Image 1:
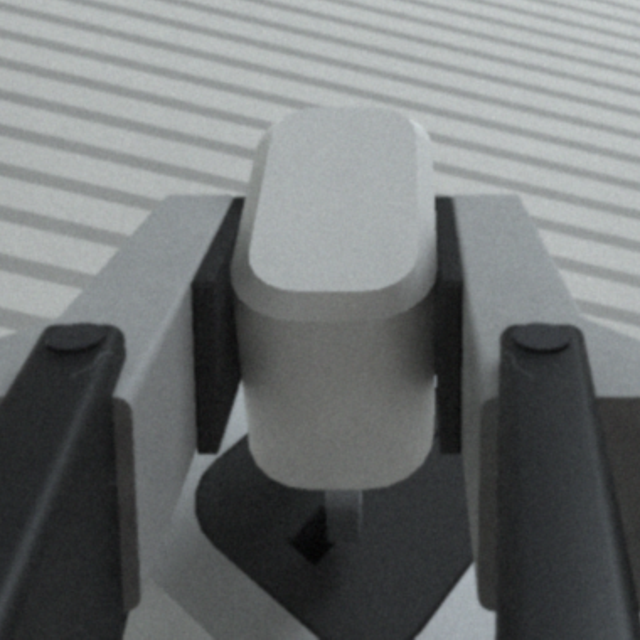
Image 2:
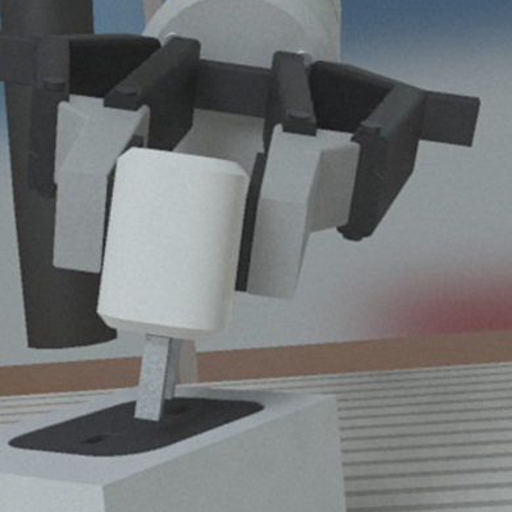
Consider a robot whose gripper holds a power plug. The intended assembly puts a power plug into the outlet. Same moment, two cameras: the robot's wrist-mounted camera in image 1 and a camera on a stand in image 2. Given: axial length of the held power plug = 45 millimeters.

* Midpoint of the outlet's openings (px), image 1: [368, 482]
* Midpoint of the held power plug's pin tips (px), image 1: [349, 448]
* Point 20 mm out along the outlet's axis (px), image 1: [401, 378]
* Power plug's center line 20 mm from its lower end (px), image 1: [345, 344]
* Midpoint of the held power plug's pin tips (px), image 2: [155, 407]
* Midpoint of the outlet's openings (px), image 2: [140, 423]
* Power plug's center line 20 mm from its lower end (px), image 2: [170, 297]
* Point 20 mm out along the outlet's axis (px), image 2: [129, 314]
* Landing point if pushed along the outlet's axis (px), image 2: [157, 424]
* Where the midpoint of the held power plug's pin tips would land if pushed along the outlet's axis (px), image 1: [344, 464]
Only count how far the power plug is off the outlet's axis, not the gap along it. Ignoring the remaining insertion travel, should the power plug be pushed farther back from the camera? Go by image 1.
No.
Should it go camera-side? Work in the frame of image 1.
Yes.
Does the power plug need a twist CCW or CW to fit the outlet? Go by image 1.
It needs a 35° twist CW.
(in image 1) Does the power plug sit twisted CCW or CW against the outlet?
It sits twisted 35° CCW.
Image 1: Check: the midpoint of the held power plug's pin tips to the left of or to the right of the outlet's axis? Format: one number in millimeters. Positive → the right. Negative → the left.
-3.8
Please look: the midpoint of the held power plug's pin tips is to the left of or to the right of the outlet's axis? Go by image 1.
Left
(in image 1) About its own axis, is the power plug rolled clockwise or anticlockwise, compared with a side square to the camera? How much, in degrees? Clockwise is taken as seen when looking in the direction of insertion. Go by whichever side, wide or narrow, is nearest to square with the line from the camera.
5° clockwise
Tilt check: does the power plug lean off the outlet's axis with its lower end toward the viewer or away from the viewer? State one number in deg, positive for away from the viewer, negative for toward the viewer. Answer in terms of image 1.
+5
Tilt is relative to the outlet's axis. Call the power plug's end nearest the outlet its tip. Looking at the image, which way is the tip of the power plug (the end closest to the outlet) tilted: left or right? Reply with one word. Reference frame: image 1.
right
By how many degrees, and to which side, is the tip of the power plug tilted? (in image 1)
12° to the right
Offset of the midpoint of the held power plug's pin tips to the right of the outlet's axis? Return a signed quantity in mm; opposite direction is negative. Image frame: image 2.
+3.0
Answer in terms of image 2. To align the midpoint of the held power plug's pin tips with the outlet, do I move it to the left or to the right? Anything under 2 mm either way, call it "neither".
Left
